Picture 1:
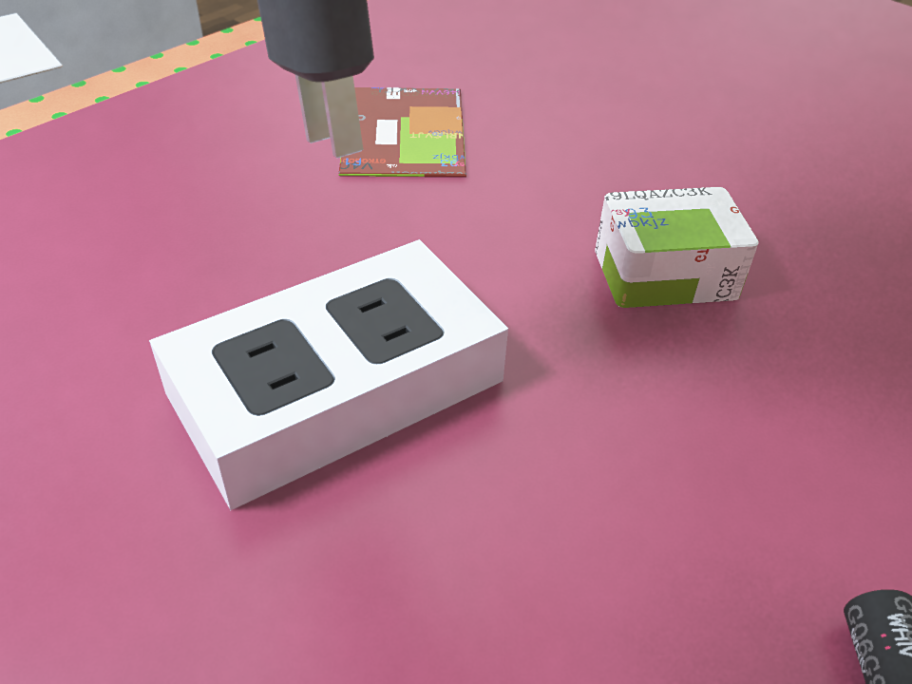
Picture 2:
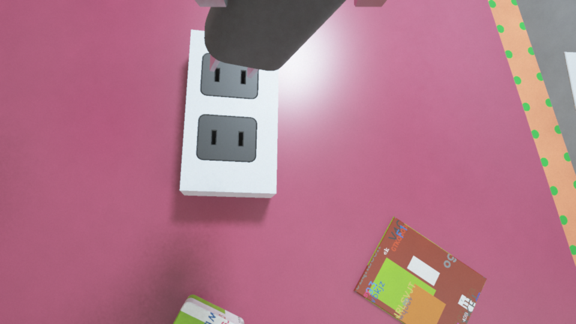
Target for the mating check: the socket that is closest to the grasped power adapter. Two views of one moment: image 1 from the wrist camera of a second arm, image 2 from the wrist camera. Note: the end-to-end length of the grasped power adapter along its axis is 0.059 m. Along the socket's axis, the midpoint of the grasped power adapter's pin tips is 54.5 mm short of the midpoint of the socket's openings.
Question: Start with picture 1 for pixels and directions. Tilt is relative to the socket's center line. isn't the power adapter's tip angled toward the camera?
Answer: yes

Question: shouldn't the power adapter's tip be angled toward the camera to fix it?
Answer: no

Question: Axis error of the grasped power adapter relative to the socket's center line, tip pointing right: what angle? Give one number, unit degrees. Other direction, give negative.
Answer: 5

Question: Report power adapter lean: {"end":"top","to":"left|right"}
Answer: {"end":"top","to":"left"}

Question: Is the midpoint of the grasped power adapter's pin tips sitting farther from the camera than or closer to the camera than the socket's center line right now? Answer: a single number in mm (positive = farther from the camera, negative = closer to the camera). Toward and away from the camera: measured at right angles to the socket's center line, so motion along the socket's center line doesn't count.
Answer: -4.4

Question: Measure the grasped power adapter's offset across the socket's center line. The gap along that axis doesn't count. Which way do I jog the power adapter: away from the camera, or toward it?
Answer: away
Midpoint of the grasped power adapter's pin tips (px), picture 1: [334, 146]
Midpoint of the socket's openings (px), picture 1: [384, 318]
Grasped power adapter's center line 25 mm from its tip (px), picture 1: [315, 24]
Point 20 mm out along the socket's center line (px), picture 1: [381, 259]
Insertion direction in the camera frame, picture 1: [-0.03, 0.71, 0.70]
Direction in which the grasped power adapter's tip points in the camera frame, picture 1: [0.08, 0.84, 0.53]
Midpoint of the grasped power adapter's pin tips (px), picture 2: [230, 66]
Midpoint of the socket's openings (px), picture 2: [227, 138]
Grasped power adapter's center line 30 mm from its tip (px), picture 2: [260, 20]
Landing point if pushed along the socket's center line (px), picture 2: [228, 117]
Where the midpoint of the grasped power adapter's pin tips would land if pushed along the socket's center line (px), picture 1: [349, 332]

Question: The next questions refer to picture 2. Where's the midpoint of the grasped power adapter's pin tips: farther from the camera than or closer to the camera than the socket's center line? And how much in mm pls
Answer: Farther, 10.1 mm

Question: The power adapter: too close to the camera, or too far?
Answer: Too far

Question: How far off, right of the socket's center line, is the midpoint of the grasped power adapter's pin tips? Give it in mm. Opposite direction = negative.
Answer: 0.2
